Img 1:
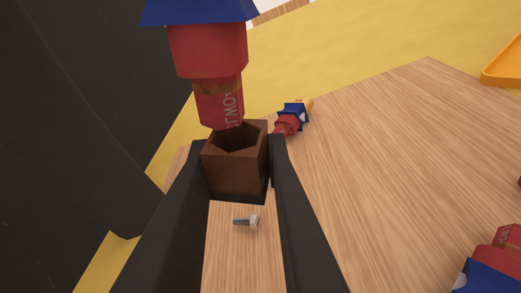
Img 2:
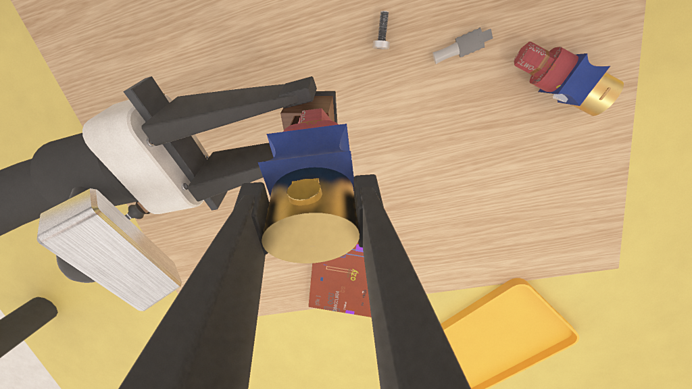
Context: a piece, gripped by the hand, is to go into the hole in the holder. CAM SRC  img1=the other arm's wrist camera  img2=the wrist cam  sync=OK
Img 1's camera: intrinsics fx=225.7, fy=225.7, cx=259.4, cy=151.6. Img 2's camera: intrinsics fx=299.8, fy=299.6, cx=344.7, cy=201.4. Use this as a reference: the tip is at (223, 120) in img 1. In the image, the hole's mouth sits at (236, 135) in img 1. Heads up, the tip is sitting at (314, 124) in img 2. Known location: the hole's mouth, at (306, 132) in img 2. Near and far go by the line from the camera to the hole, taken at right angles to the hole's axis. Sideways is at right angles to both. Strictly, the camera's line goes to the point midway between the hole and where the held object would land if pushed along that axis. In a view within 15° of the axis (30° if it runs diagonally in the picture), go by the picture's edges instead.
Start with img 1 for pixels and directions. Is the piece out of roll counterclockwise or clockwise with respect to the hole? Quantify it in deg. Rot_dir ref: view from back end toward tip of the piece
counterclockwise, 4 deg

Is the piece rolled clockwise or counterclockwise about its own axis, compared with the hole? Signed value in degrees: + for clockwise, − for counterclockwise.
-4

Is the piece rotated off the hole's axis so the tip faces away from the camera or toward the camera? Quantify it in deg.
toward, 7 deg

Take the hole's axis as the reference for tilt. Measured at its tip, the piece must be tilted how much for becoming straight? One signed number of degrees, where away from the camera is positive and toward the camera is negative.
+7°

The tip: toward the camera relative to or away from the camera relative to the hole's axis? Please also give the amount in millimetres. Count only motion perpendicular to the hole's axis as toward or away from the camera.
away, 8 mm

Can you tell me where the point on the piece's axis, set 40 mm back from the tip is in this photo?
(207, 16)

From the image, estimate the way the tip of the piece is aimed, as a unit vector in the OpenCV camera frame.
[0.05, 0.83, 0.55]

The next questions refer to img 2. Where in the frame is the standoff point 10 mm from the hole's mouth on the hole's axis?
(303, 141)

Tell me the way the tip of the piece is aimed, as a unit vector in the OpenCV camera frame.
[-0.06, -0.64, 0.76]

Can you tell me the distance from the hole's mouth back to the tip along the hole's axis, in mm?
3 mm

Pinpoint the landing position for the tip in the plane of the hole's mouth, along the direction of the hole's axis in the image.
(315, 121)

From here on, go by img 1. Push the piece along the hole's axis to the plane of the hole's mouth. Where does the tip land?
(224, 126)

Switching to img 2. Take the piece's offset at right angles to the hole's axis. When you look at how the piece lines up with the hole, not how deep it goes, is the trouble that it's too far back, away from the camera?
No

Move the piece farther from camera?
Yes

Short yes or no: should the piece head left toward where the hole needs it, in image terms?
Yes

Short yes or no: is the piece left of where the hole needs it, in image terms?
No
